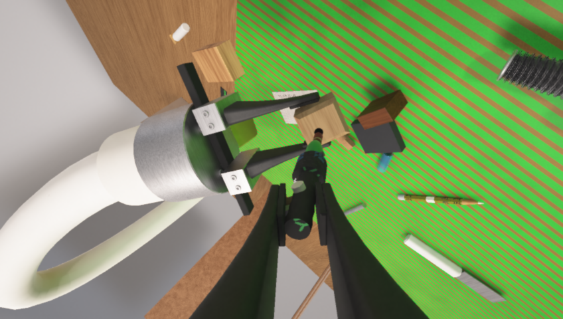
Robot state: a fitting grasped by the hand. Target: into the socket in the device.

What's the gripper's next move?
Tilt the fitting's tail end 7° to the right and 2° nearer to the camera, pivoting on its leading end. Shift the fitting 3 mm further from the camera. Then guide it straight in.
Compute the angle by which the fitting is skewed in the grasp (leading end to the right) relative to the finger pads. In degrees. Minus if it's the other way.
9
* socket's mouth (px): (318, 132)
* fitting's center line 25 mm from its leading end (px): (313, 156)
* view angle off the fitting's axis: 21°
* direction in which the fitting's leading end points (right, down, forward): [0.20, -0.42, 0.88]
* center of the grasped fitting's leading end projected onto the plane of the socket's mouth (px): (317, 127)
